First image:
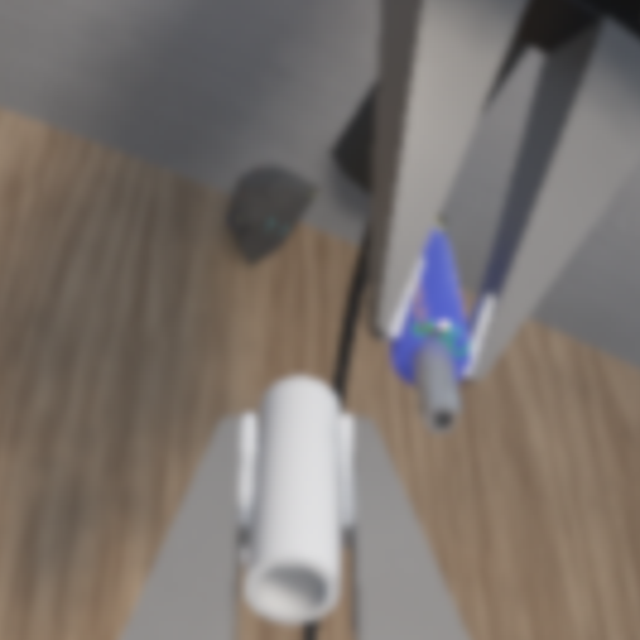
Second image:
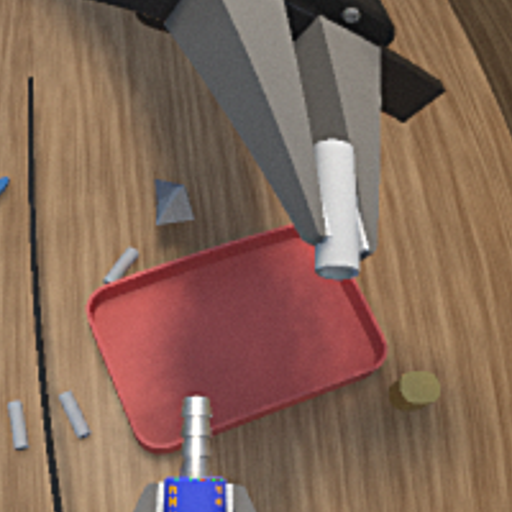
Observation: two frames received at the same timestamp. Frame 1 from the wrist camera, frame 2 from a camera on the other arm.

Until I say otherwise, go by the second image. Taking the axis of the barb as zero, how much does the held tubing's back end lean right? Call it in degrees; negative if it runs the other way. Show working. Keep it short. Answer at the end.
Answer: Leading end at [337, 273]
30 mm back along its center line: [332, 152]
If it were straight, that would be at [330, 151]
The difference has a component of 2.2 px right
At about 4.47 px/mm, that's 2.2 / 4.47 = 0.5 mm
Its back end leans asin(0.5 / 30) = 1° that way, so its leading end points left
Final answer: +1
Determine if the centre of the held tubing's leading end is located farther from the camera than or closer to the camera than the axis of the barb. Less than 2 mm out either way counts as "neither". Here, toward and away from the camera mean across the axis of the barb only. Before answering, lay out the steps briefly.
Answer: The second image: leading end at [337, 273], barb at [196, 398]
The first image: leading end at [299, 409], barb at [441, 419]
Let g be the gap along the axis, d the offset away from the second image's camera, and s the offset to the right in the second image
s ≈ 29.8 mm
In the second image it looks 27.6 mm out along the axis: 0.99 g - 0.11 d + 0.01 s = 27.6
In the first image it looks -16.5 mm across the axis (right is positive): -0.75 d - 0.66 s = -16.5
Solving: g = 27.1 mm, d = -4.2 mm
Final answer: closer
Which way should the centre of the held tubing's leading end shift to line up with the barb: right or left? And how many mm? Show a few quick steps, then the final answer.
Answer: Leading end at [337, 273], barb at [196, 398]
Gap along the axis ≈ 26.9 mm
Pushed straight on, it lands at [339, 398]
Its miss has a component of 143.4 px right
Scale that way ≈ 4.81 px/mm
Offset = 143.4 / 4.81 = 29.8 mm
Final answer: left, 29.8 mm
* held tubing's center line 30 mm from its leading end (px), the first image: [291, 586]
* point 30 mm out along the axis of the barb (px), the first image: [462, 556]
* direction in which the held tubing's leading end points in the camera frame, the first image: [0.02, -0.65, 0.76]
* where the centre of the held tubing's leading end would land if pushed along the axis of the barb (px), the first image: [300, 295]
